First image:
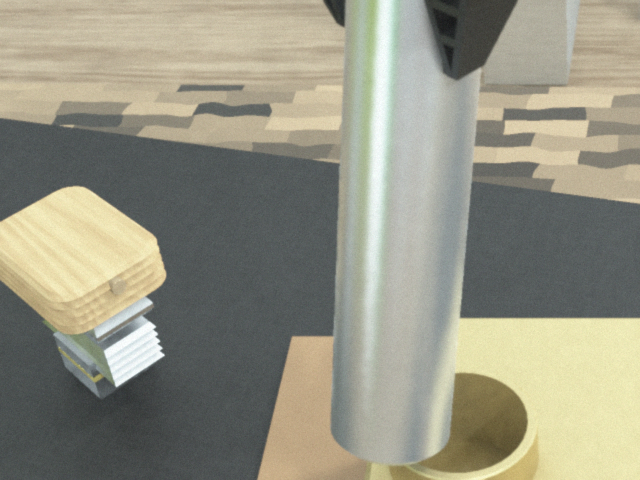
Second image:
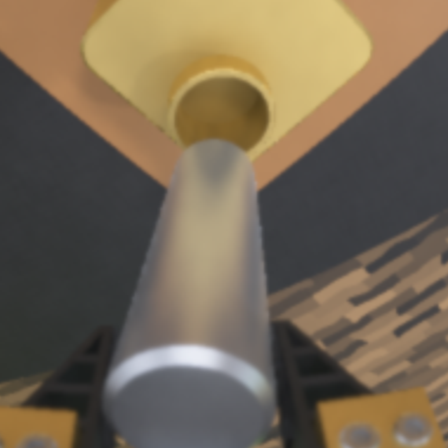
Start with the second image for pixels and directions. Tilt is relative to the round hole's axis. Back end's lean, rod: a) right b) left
b
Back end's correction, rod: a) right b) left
a
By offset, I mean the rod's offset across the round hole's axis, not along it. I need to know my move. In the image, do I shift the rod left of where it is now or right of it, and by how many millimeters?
Right of it, 5 mm
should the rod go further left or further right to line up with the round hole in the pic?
further right
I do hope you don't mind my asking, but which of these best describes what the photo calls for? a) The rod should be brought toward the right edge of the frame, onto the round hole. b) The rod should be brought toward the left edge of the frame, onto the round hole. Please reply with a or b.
a
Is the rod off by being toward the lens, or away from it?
Away from the lens, 18 mm.
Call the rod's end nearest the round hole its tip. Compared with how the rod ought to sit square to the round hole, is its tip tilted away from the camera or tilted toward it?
Away from the camera
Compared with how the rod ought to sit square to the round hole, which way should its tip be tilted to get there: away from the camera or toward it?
Toward it
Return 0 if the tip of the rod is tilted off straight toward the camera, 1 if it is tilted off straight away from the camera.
1
